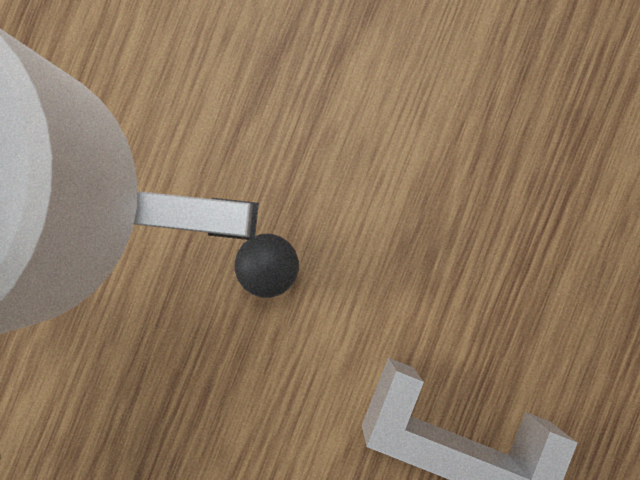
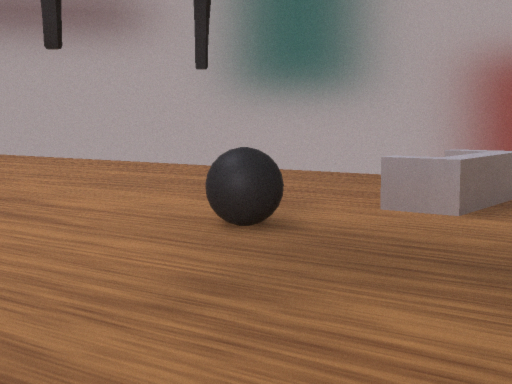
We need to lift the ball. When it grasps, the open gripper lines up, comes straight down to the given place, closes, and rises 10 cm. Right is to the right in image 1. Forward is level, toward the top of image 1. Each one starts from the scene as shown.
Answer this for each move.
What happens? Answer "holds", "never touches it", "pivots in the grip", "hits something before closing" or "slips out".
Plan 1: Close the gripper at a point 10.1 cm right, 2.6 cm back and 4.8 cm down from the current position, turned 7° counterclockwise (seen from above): hits something before closing
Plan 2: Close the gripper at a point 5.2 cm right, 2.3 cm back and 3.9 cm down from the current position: slips out
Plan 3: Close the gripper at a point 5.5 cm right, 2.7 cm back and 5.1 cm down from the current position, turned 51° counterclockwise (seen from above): holds
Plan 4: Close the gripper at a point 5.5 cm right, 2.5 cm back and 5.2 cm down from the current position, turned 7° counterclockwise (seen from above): holds
